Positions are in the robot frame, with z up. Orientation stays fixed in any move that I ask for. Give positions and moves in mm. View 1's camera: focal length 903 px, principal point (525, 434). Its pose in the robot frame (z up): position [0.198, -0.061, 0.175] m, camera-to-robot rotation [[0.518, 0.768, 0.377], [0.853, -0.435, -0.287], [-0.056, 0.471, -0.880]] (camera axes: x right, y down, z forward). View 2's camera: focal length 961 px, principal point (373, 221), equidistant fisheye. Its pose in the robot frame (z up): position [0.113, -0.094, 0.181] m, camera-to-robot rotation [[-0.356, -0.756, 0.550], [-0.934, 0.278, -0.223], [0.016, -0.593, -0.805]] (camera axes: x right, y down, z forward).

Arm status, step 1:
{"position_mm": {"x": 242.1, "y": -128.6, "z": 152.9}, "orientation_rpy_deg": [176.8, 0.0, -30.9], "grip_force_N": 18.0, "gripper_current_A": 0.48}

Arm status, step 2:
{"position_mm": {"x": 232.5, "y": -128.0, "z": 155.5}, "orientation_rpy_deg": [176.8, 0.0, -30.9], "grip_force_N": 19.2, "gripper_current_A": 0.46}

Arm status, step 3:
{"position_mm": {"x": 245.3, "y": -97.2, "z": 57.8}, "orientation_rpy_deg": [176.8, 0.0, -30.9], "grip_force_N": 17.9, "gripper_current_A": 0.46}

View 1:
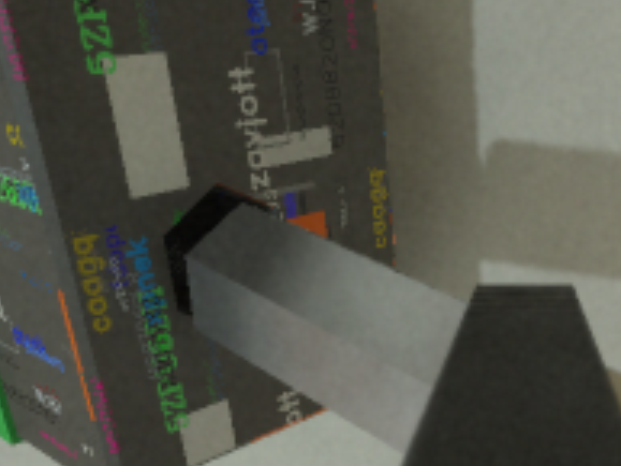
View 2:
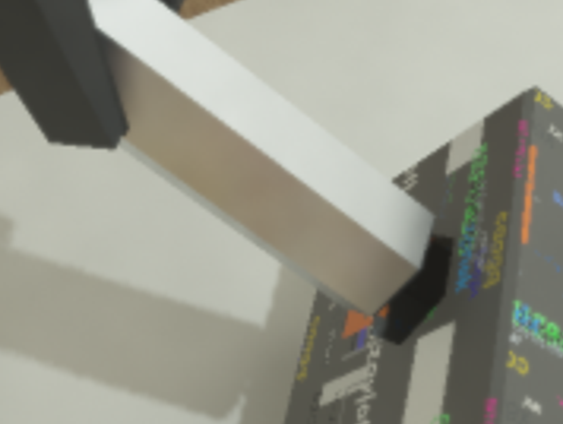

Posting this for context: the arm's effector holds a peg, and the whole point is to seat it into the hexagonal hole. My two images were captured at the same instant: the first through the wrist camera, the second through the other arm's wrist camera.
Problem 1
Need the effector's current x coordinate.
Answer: 245.3
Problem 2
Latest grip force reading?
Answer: 17.9 N
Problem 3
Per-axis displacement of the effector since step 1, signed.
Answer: {"x": 3.2, "y": 31.4, "z": -95.1}
